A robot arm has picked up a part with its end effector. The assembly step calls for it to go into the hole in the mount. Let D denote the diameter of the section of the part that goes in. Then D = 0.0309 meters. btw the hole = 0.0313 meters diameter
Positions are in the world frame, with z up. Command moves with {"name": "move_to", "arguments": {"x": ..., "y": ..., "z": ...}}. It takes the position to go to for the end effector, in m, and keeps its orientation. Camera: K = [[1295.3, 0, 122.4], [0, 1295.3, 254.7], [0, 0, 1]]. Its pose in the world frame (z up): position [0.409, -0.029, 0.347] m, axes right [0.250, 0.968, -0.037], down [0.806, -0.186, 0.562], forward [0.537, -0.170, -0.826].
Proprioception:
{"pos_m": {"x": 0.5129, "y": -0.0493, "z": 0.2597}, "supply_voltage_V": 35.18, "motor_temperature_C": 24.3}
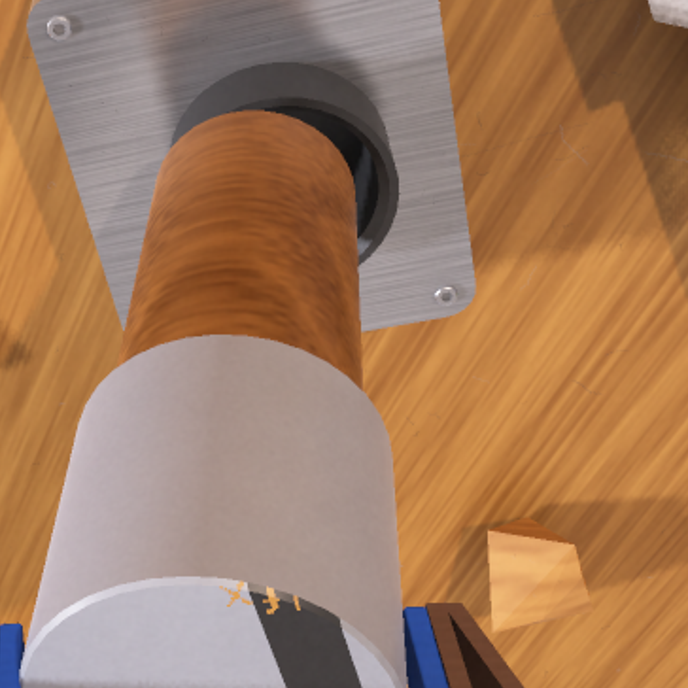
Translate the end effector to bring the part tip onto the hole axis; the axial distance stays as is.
{"name": "move_to", "arguments": {"x": 0.5200, "y": -0.0456, "z": 0.2597}}
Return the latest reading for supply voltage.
35.18 V
